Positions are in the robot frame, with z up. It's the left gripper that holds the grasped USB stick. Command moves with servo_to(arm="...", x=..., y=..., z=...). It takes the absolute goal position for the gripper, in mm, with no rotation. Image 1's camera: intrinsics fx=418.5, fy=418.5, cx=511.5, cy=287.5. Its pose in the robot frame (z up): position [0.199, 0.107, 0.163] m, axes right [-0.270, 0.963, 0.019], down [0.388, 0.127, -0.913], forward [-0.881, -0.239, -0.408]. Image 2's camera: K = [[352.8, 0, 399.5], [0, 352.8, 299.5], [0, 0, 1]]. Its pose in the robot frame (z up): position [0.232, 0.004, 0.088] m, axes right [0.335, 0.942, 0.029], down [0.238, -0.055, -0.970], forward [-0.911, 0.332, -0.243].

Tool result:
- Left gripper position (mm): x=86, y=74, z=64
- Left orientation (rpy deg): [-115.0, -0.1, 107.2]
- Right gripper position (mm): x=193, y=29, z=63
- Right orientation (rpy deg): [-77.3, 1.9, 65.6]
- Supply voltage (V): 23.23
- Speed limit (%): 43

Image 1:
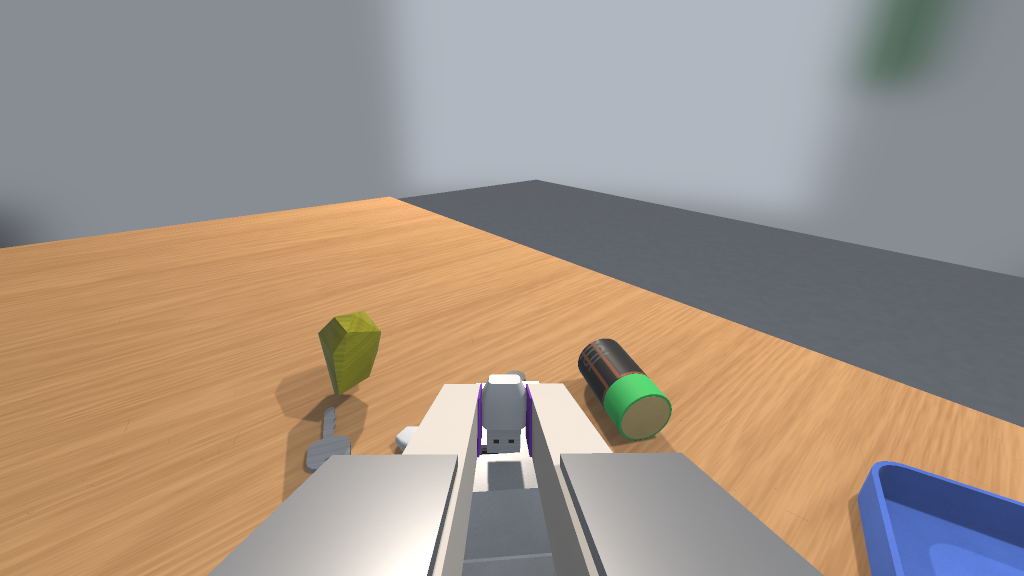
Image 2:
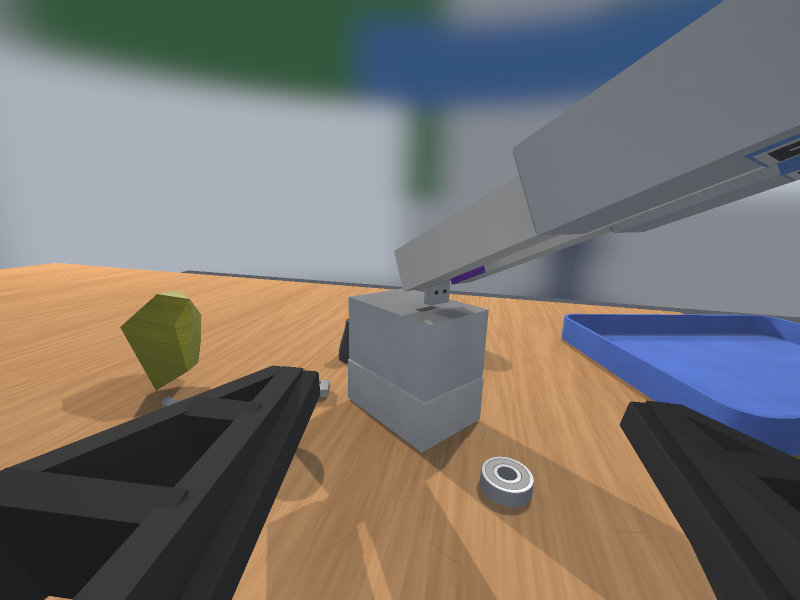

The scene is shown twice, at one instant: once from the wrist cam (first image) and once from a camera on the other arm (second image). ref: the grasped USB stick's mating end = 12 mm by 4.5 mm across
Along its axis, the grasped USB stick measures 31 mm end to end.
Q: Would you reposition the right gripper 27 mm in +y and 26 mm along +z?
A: servo_to(arm="right", x=193, y=56, z=89)
